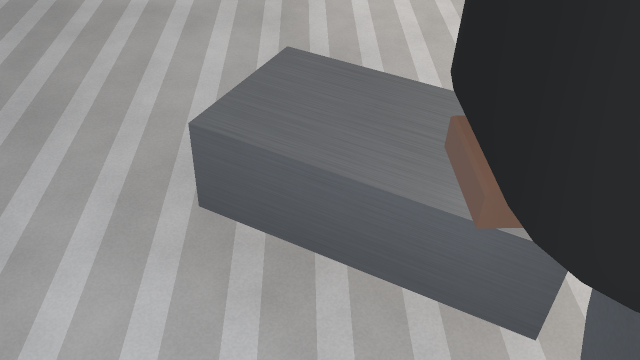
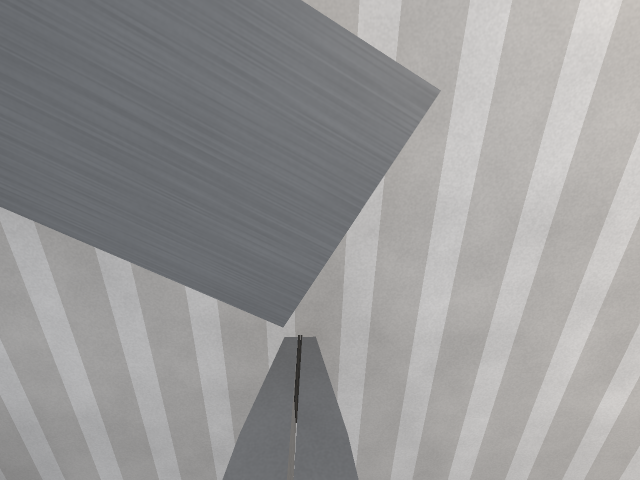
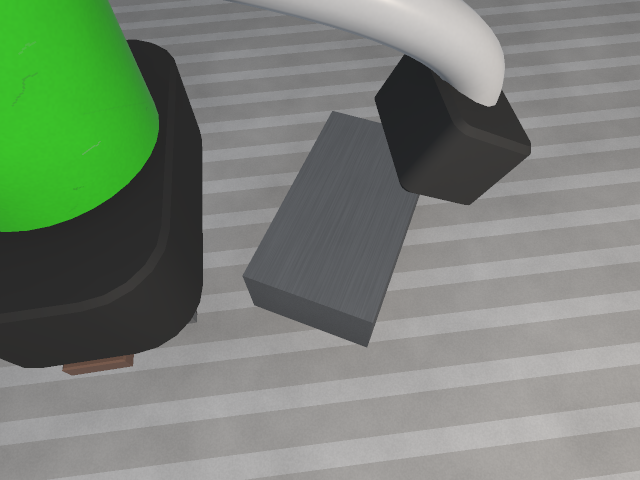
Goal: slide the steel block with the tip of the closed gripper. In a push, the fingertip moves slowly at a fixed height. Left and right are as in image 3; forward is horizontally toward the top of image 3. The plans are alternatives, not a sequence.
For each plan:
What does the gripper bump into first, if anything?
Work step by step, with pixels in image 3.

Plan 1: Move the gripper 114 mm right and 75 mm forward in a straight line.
Path of the gripper's tip: (187, 315) to (404, 189)
Height above the table: 4 mm to 4 mm
After 28 mm, a finger hits the steel block at (243, 275).
Answer: The steel block

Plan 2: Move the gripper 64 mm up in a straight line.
Path of the gripper's tip: (187, 315) to (135, 249)
Height above the table: 4 mm to 68 mm
Nothing is in the way.
Answer: Nothing

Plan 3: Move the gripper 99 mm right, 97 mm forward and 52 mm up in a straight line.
Path of the gripper's tip: (187, 315) to (384, 90)
Height above the table: 4 mm to 56 mm
After 49 mm, a finger hits the steel block at (263, 237).
Answer: The steel block

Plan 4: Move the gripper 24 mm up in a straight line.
Path of the gripper's tip: (187, 315) to (171, 295)
Height above the table: 4 mm to 28 mm
Nothing is in the way.
Answer: Nothing

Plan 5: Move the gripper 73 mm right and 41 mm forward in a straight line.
Path of the gripper's tip: (187, 315) to (335, 241)
Height above the table: 4 mm to 4 mm
After 27 mm, a finger hits the steel block at (243, 275).
Answer: The steel block
